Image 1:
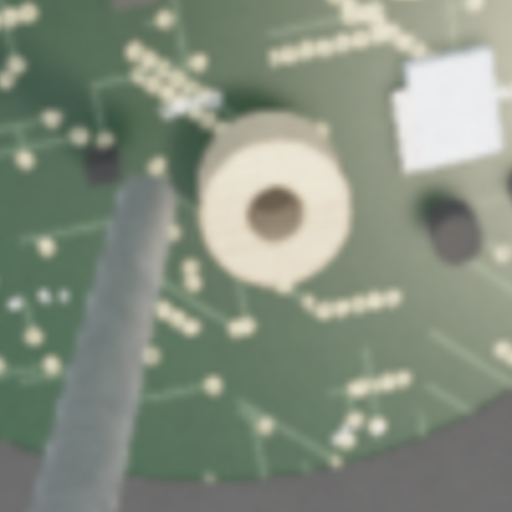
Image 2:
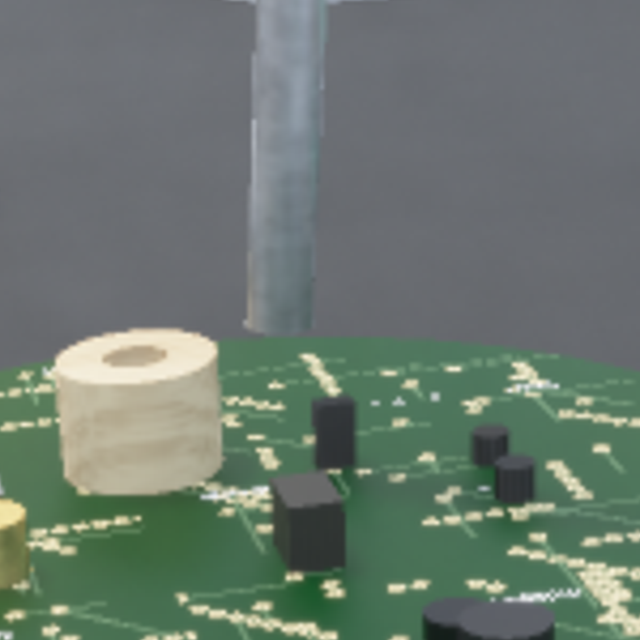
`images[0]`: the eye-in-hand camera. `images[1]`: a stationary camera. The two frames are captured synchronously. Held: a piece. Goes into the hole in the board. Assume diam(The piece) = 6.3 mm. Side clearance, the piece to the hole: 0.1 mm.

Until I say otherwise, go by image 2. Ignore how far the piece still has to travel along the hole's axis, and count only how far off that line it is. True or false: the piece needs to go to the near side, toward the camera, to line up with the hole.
False
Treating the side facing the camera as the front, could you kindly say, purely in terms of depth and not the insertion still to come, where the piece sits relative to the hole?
In front of it
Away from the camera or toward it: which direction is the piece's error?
Toward the camera.
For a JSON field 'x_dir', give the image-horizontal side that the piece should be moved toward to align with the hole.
left
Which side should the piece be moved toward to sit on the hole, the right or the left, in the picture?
left
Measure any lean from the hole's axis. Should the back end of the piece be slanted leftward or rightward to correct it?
It should be slanted leftward.
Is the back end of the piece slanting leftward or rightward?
It slants rightward.
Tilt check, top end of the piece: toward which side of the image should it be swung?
Left
